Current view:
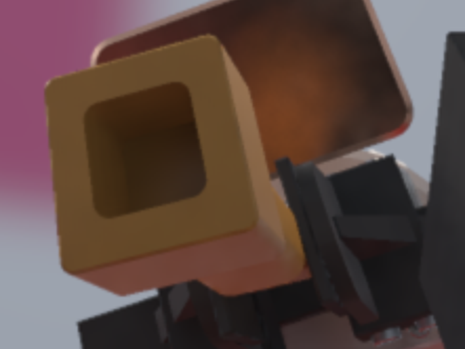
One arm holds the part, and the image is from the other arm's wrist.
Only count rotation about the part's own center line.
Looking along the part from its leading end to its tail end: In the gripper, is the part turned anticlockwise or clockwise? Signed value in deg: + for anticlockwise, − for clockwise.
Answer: -4
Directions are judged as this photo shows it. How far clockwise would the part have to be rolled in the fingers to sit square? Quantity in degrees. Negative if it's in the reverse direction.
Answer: -4
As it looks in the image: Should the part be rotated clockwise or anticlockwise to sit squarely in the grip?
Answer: Anticlockwise
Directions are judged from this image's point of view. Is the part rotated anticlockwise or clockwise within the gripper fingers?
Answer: Clockwise
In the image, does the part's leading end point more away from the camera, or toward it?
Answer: Toward
